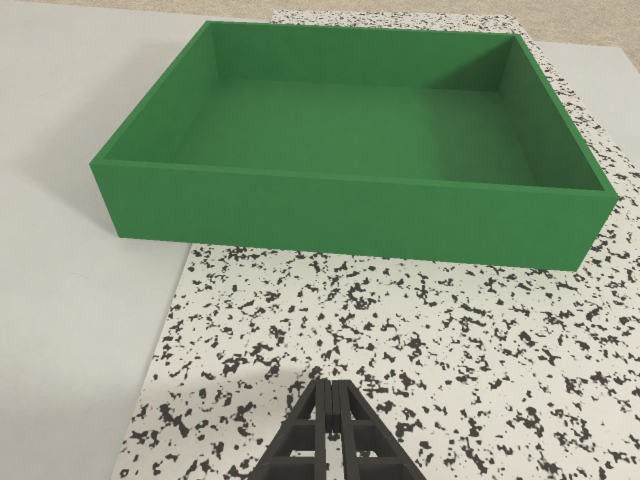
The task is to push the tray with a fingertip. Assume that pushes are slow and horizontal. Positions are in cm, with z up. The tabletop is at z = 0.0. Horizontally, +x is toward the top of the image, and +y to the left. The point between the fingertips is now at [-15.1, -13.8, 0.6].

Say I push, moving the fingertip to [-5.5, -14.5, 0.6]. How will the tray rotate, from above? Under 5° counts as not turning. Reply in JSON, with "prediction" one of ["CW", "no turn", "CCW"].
{"prediction": "no turn"}

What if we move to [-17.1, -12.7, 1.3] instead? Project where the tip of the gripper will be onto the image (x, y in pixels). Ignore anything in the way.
[295, 437]
